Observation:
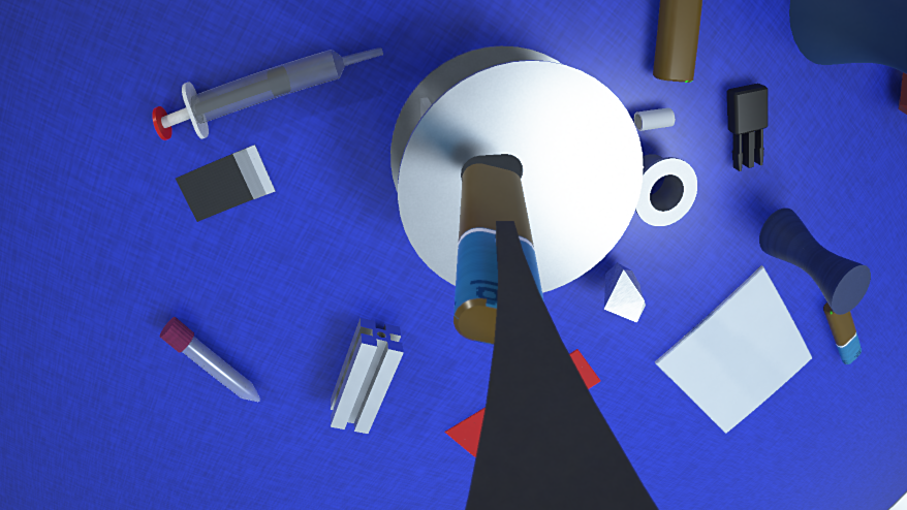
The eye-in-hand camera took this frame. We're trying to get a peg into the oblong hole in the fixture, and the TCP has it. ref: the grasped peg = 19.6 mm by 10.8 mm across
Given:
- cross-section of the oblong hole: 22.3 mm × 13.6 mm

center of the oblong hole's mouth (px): (492, 173)
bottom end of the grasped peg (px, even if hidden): (492, 181)
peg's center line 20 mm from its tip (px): (493, 206)
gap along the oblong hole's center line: 13 mm
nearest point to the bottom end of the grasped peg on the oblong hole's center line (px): (501, 186)
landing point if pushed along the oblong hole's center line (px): (483, 167)
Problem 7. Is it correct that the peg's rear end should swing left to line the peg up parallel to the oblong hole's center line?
no
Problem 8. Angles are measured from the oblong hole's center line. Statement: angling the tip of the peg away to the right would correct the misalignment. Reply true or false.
false
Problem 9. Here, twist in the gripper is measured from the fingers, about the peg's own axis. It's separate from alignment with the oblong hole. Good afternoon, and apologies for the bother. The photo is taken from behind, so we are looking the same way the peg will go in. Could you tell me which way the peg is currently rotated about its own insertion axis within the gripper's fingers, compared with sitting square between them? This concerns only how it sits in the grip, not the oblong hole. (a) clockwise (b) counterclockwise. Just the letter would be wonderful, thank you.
a
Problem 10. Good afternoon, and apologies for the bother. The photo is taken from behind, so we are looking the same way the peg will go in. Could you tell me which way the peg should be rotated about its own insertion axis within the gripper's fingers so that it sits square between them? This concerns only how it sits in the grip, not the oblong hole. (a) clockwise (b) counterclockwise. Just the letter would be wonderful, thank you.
b
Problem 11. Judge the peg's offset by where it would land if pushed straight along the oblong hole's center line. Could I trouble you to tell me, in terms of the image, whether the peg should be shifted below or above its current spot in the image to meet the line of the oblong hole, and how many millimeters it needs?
Below, 2 mm
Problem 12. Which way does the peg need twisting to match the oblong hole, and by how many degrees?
Counterclockwise, 15°
